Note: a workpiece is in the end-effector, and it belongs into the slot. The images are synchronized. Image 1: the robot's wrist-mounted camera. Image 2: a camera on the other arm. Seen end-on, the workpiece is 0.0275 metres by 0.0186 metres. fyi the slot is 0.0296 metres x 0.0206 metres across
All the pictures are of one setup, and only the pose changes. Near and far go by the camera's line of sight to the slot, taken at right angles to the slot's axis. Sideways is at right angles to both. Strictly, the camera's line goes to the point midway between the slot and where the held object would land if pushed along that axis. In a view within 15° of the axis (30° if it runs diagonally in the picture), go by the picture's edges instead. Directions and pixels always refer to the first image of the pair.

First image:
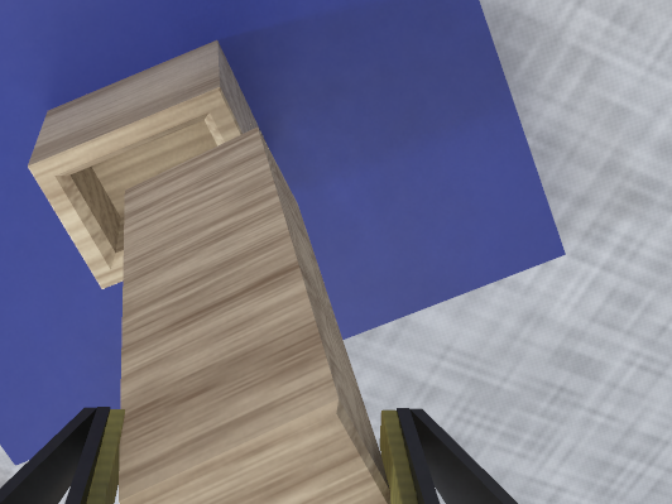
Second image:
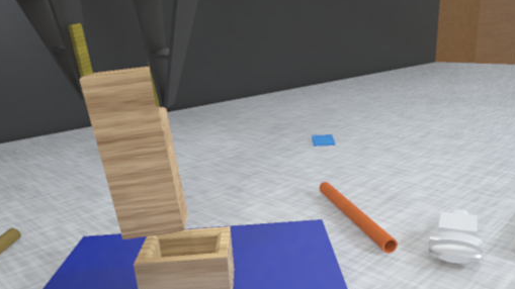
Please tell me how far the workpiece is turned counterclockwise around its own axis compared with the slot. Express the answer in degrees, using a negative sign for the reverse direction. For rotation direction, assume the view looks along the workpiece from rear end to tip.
+1.8
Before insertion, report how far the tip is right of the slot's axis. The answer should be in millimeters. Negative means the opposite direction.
+10.6
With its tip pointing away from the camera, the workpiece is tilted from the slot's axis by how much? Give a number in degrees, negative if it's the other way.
+1.2
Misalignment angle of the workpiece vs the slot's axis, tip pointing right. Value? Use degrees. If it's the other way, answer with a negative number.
-3.8
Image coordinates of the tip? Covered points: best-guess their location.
[212, 194]
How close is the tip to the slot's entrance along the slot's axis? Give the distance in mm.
9.4 mm

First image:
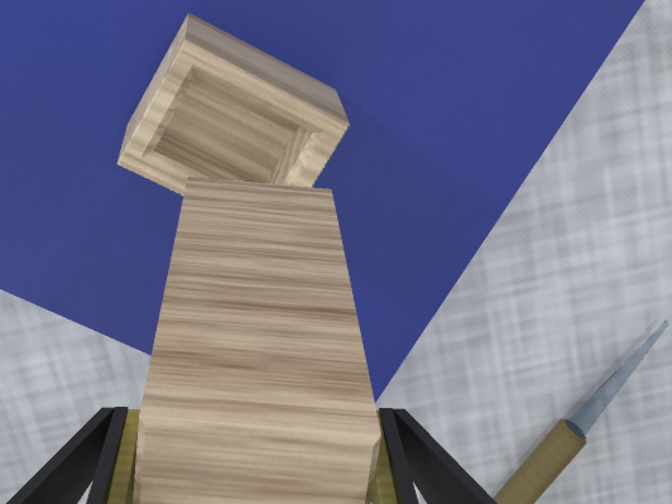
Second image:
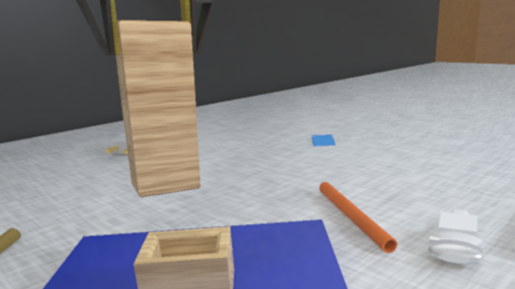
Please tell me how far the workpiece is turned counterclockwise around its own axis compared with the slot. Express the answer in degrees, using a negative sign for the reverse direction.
+23.4
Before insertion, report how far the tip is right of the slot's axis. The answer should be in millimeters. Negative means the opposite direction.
+3.2
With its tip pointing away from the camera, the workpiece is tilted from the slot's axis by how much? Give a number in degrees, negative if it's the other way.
+1.7
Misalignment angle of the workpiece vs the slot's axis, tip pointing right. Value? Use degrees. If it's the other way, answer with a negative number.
+2.5
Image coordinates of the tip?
[255, 225]
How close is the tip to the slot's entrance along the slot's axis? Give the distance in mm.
28.1 mm

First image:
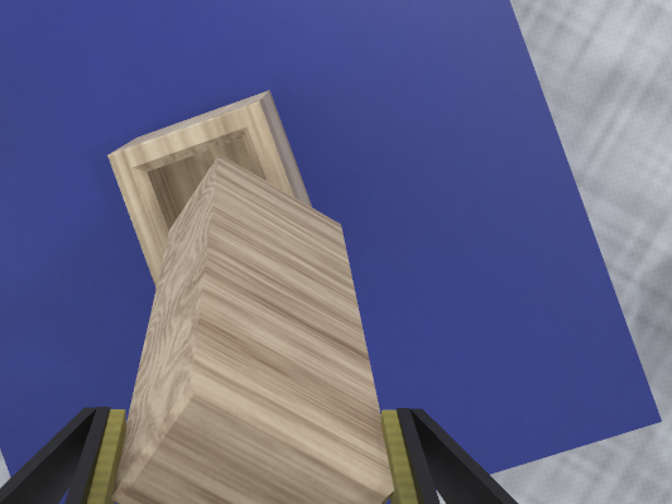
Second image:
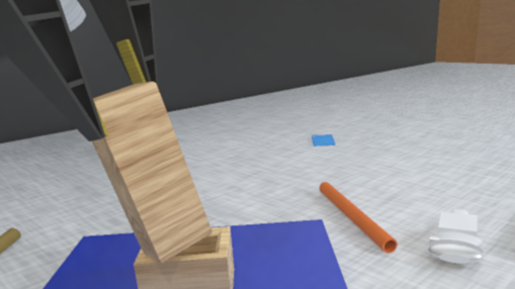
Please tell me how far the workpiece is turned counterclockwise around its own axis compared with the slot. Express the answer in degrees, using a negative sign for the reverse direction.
+37.5
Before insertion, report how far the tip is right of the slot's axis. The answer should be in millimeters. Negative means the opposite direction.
+6.4
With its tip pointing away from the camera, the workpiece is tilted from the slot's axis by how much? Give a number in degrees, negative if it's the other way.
-8.2
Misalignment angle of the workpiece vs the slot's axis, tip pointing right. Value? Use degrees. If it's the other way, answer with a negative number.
-10.0
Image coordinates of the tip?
[255, 225]
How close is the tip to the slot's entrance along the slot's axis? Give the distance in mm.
3.6 mm
